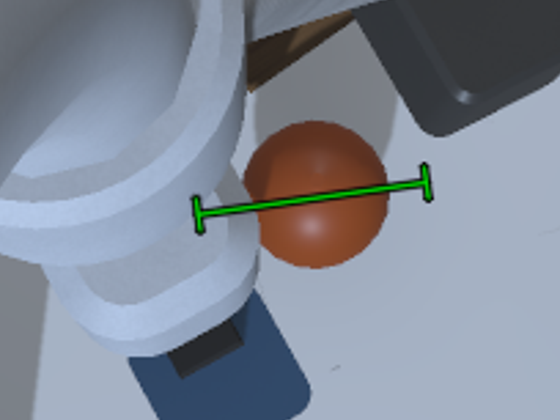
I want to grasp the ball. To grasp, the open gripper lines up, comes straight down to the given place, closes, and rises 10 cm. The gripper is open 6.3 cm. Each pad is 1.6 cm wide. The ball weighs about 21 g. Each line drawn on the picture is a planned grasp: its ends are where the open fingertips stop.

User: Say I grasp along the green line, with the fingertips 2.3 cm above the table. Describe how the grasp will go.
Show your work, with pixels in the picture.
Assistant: Open fingertips: (198, 214) and (426, 182)
Way in: clear.
The fingers overlap it by 1.7 cm from their tips.
Width at the pads: 3.9 cm
Once gripped, the pads press on it about 10° from head-on.
Weight: about 21 g
Center of mass: (315, 194), 0.2 cm horizontally from the middle of where it's gripped
The pads can hold that.
Answer: It's held firmly, and lifts cleanly.
